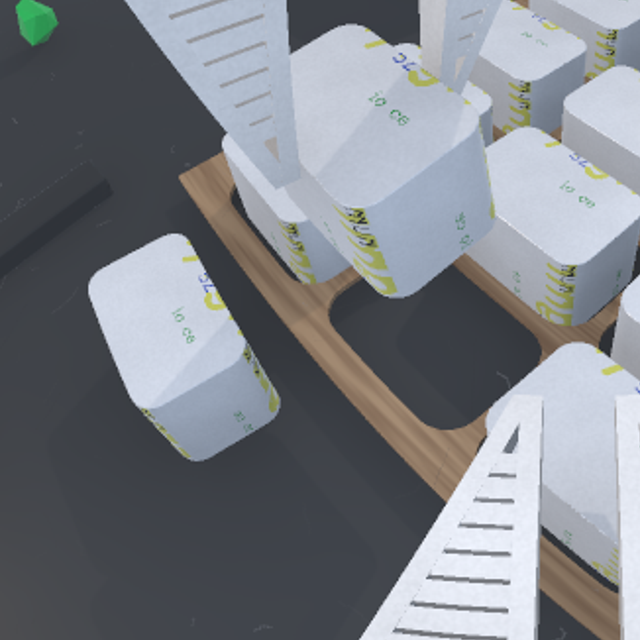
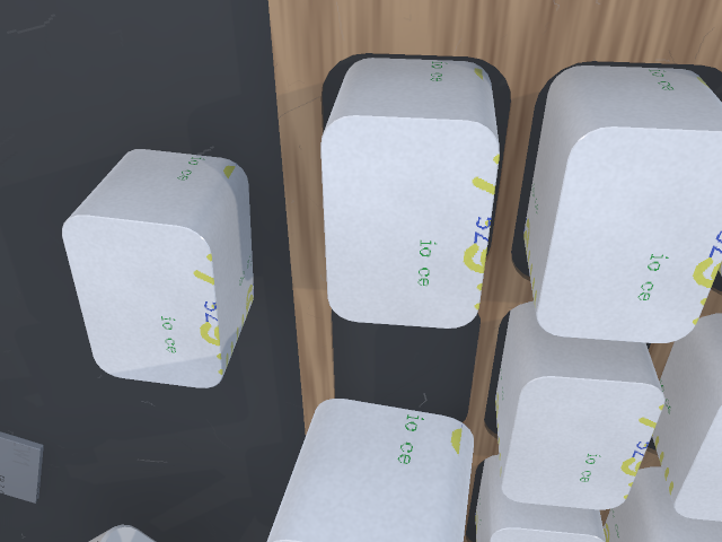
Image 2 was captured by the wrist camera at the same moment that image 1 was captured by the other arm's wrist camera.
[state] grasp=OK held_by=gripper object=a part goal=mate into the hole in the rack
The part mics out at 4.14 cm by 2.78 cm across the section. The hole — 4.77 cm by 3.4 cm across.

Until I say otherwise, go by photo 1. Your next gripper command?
Tilt the part's rear end 5° to the right and 3° further from the camera, pivoting on its leading end. Shift the part 4.3 mm to the right and 7.3 mm nearer to the camera. Then slide it straight in.
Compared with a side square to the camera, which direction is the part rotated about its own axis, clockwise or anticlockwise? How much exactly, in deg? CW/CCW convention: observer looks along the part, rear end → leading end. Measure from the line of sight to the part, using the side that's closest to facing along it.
22° anticlockwise
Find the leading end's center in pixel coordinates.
(384, 200)
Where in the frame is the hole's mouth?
(431, 329)
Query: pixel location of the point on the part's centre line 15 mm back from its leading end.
(367, 149)
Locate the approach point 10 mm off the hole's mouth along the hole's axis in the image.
(426, 305)
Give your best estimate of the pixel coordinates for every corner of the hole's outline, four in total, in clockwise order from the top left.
(314, 306), (422, 233), (557, 349), (444, 445)
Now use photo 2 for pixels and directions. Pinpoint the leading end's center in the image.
(391, 481)
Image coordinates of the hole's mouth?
(402, 369)
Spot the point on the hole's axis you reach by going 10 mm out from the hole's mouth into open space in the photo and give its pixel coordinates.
(399, 400)
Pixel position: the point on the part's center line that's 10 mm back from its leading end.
(380, 530)
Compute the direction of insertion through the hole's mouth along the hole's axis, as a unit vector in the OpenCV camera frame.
[0.11, -0.59, 0.80]
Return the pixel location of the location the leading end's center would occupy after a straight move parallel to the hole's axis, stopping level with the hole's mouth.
(403, 343)
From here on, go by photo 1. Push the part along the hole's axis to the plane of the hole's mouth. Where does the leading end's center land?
(407, 307)
